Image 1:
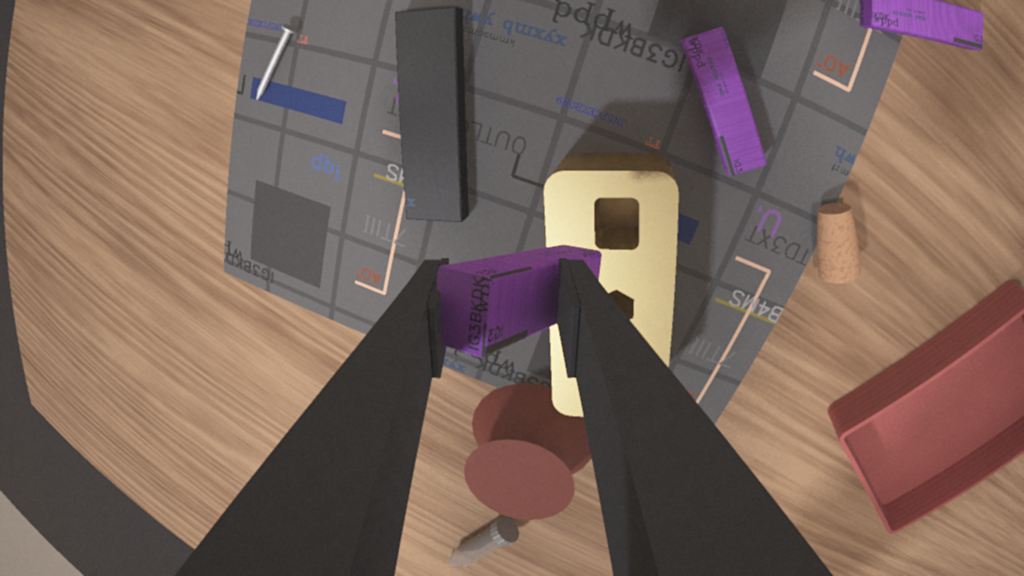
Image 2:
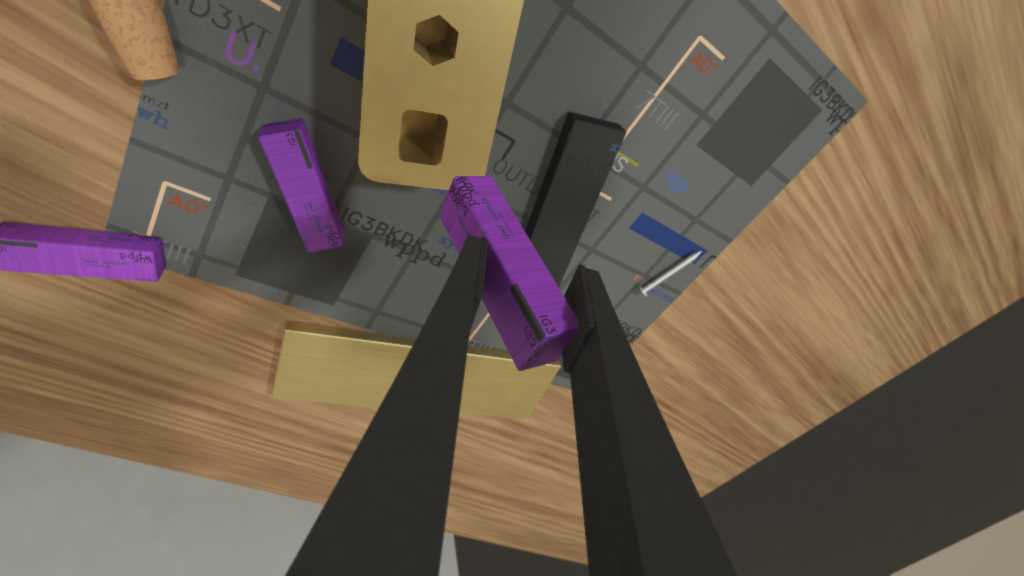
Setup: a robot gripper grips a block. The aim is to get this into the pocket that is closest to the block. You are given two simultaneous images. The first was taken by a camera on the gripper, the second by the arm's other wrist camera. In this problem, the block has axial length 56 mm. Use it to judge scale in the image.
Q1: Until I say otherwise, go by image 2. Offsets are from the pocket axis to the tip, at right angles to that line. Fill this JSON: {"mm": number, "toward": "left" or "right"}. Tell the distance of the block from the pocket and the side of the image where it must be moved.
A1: {"mm": 8.9, "toward": "left"}

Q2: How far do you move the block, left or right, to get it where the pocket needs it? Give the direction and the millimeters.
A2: 8.9 mm left

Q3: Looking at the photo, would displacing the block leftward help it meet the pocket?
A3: Yes

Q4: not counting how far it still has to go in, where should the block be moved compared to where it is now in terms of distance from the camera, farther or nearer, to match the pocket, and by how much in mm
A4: nearer, 1.9 mm

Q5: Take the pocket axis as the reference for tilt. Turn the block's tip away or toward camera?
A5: away

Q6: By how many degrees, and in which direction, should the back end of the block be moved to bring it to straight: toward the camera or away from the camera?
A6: 20°, toward the camera

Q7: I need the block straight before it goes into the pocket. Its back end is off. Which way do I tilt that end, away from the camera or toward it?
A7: Toward the camera.

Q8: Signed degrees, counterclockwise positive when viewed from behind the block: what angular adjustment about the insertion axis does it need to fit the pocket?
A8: +4

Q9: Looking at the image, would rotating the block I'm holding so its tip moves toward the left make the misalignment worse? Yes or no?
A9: Yes
